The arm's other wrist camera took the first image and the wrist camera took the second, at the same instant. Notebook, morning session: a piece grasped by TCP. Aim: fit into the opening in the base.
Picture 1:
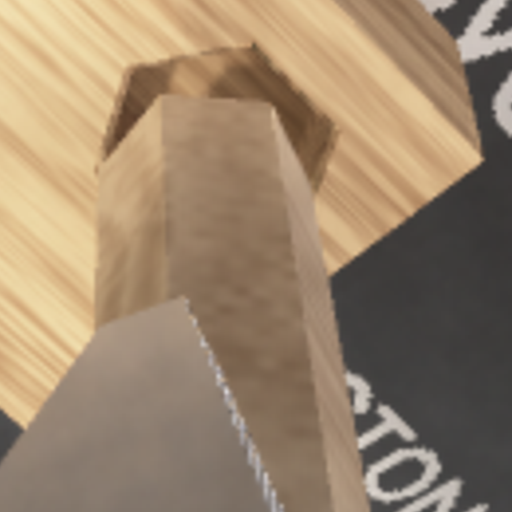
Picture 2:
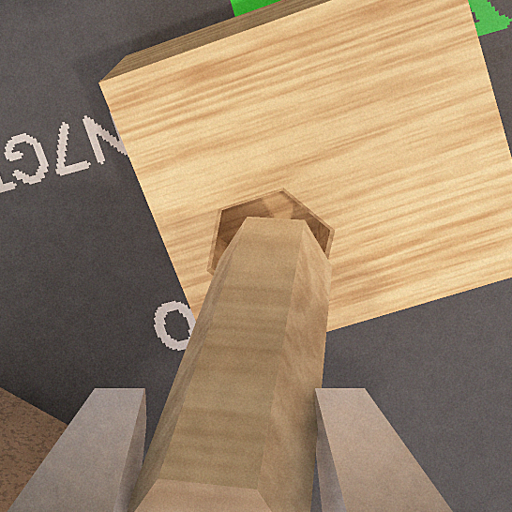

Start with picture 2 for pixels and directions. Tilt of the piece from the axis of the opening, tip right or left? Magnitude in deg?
Right, 7°

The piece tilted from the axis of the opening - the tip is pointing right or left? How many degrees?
Right, 7°

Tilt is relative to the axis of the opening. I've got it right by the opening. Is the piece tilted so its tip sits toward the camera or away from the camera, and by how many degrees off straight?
Tip toward the camera, 3°

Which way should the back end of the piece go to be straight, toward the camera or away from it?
Toward the camera, by 3°.

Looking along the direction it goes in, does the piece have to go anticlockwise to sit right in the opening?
Yes

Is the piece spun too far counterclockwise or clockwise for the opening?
Clockwise
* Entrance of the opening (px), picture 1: (215, 153)
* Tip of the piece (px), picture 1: (205, 177)
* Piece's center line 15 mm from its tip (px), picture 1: (213, 281)
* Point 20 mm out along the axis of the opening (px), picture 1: (201, 270)
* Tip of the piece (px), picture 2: (275, 263)
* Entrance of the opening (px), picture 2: (270, 250)
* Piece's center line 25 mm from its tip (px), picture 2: (255, 348)
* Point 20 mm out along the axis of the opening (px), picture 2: (270, 304)
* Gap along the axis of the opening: 5.8 mm
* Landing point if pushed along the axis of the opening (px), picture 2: (274, 249)
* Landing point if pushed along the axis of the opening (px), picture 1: (209, 146)
